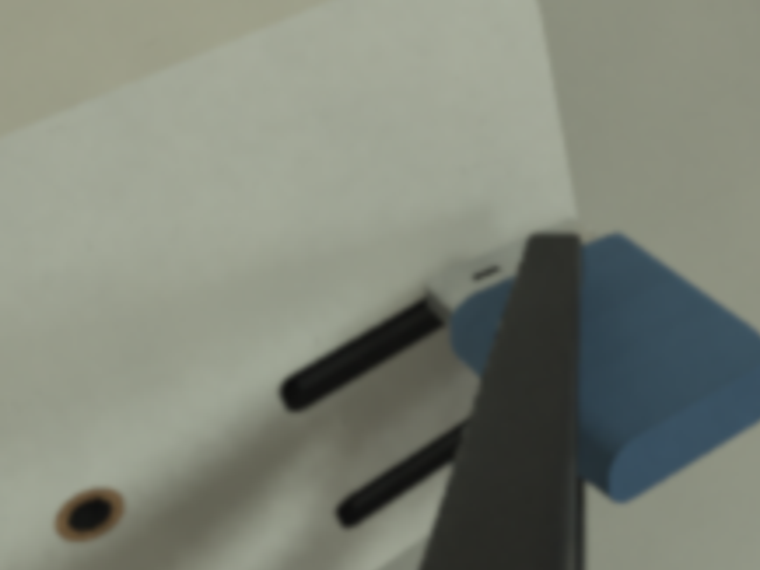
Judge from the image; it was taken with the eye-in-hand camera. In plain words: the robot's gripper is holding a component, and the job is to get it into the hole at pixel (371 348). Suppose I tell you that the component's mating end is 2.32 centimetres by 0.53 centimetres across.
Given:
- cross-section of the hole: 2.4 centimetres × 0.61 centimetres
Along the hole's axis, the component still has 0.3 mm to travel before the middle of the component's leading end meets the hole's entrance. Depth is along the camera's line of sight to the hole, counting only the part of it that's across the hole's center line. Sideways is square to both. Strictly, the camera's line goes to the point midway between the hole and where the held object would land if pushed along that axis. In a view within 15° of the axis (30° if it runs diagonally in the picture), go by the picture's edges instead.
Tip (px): (505, 261)
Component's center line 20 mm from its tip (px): (600, 340)
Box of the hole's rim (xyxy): [279, 288, 455, 412]
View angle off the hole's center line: 43°
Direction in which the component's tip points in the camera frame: [-0.63, -0.45, 0.63]
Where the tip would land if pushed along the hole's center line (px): (503, 260)

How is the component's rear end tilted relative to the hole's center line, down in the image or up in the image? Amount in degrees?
1° down

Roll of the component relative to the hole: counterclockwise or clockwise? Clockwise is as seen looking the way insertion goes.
Clockwise

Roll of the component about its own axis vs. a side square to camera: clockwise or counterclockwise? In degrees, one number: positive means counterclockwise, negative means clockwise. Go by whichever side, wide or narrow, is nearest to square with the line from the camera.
-36

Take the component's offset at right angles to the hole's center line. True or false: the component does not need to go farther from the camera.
True

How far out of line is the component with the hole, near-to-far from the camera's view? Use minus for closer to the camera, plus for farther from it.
+6.2 mm
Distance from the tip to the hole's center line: 0.0200 m
